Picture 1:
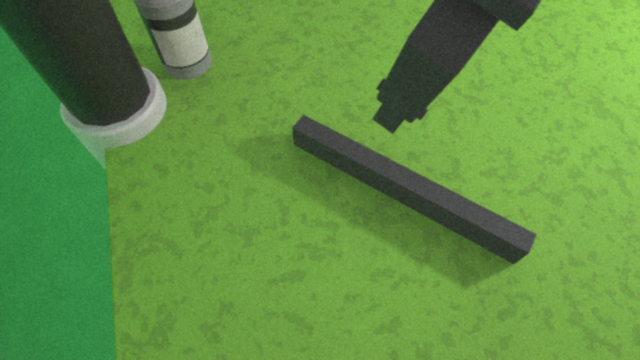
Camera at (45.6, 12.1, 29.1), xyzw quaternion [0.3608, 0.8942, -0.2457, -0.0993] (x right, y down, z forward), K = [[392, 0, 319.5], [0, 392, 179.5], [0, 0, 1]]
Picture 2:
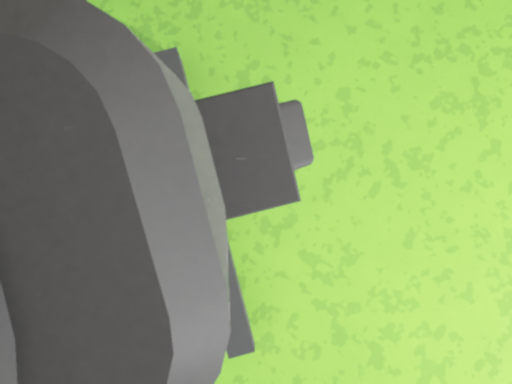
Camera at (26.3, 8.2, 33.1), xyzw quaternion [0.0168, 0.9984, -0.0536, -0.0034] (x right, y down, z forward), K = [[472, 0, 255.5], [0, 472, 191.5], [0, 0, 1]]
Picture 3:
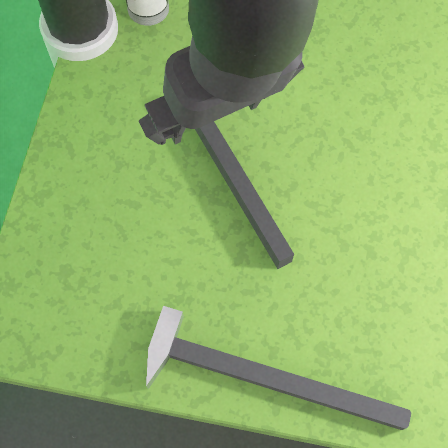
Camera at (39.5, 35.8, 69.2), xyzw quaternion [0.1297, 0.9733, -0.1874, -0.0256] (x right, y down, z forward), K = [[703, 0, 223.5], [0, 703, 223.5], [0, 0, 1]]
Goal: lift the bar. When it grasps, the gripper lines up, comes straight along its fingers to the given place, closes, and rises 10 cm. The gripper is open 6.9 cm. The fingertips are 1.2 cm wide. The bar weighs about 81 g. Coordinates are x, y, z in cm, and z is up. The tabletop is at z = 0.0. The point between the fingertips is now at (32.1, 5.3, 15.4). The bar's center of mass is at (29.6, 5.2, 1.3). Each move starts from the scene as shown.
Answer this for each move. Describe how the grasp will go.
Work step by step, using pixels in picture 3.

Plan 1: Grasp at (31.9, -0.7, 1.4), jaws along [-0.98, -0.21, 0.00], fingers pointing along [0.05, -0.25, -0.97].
Open fingertips: (173, 151) and (230, 126)
Their height above the table: 1.4 cm
Way in: clear.
The fingers overlap it by 1.4 cm from their tips.
Width at the pads: 1.7 cm
Once gripped, the pads press on it head-on.
Weight: about 81 g
Center of mass: (237, 180)
The pads can hold that.
Answer: It's held firmly, and lifts cleanly.

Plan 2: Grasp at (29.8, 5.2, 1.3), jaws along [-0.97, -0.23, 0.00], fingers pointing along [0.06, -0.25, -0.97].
Open fingertips: (207, 195) and (263, 167)
Their height above the table: 1.3 cm
Way in: clear.
The fingers overlap it by 1.4 cm from their tips.
Width at the pads: 1.7 cm
Once gripped, the pads press on it head-on.
Weight: about 81 g
Center of mass: (237, 180)
The pads can hold that.
Answer: It's held firmly, and lifts cleanly.

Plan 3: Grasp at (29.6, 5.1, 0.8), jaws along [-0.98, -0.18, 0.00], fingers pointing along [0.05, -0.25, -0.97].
Open fingertips: (208, 194) and (266, 169)
Their height above the table: 0.8 cm
Way in: clear.
The fingers overlap it by 1.9 cm from their tips.
Width at the pads: 1.7 cm
Once gripped, the pads press on it head-on.
Weight: about 81 g
Center of mass: (237, 180)
The pads can hold that.
Answer: It's held firmly, and lifts cleanly.

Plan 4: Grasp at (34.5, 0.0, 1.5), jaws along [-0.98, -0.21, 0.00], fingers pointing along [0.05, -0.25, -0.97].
Open fingertips: (152, 162) and (209, 136)
Their height above the table: 1.5 cm
Way in: a finger hits the bar at (217, 136).
Answer: A finger hits the bar on the way in.

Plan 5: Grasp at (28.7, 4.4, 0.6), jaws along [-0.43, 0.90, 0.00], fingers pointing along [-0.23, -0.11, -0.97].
Open fingertips: (222, 153) and (264, 197)
Their height above the table: 0.6 cm
Way in: a finger hits the bar at (260, 200).
Answer: A finger hits the bar on the way in.
